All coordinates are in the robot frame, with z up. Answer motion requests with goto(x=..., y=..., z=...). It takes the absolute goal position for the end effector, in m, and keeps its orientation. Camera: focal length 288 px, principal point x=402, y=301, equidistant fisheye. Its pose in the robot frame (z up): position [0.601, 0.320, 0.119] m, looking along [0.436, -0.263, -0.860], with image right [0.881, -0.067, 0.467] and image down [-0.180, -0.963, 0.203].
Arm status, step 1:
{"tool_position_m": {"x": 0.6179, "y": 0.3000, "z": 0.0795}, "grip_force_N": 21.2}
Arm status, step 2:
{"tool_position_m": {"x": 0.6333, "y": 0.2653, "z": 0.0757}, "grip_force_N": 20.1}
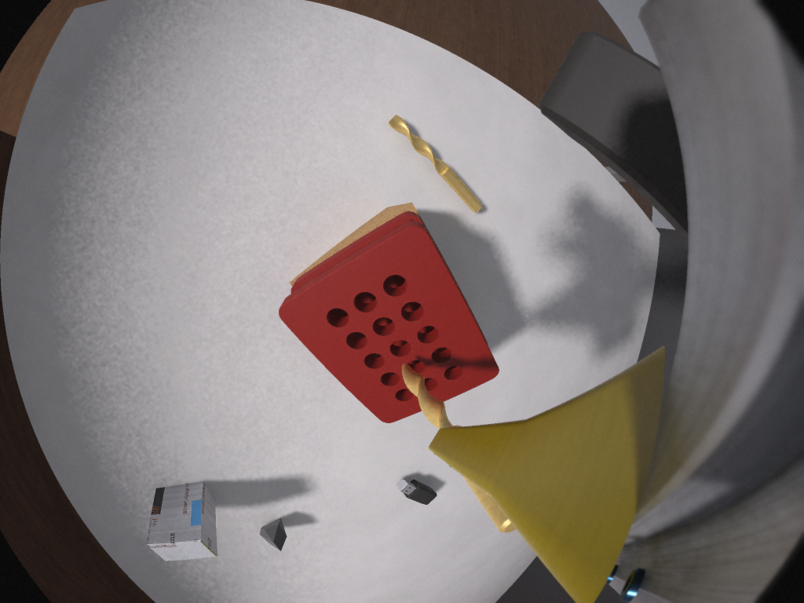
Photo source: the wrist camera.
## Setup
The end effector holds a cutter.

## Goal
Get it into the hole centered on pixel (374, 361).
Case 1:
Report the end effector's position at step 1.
{"x": 0.6179, "y": 0.3000, "z": 0.0795}
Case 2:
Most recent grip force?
20.1 N
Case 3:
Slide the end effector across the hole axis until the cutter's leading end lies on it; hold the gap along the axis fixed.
goto(x=0.6216, y=0.2639, z=0.0698)
